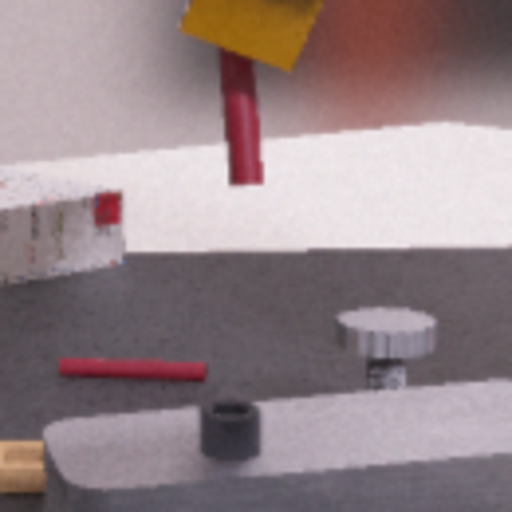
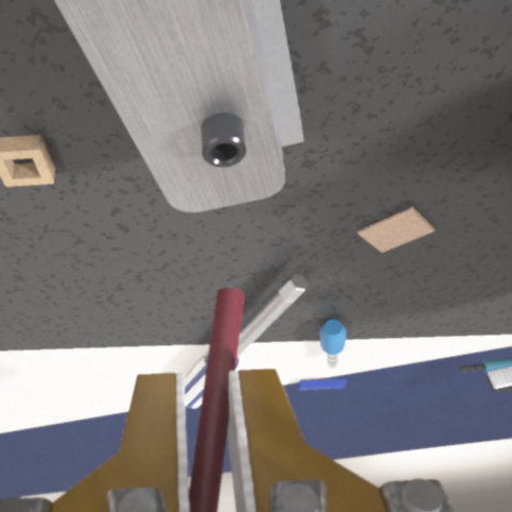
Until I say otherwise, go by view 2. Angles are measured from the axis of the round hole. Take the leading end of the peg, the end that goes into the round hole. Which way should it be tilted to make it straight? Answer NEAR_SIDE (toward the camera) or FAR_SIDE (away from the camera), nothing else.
FAR_SIDE

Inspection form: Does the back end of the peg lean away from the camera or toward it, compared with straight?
The back end leans 3.1° away from the camera.

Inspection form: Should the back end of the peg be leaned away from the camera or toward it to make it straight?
The back end should be leaned 3.1° toward the camera.

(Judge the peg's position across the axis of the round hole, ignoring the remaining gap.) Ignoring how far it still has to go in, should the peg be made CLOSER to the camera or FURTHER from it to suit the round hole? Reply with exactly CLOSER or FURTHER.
FURTHER

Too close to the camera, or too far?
Too close.

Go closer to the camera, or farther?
Farther.

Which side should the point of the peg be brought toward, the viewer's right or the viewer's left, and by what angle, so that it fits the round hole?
The viewer's left, 10.7°

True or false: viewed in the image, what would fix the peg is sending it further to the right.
True

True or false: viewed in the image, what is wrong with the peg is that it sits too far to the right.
False

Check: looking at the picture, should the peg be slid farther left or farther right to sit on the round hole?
Farther right
